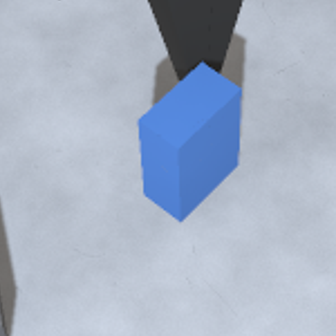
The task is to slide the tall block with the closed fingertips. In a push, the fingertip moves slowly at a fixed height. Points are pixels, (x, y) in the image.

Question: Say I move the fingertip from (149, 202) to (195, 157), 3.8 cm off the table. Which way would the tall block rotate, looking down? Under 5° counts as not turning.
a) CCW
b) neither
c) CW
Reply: a
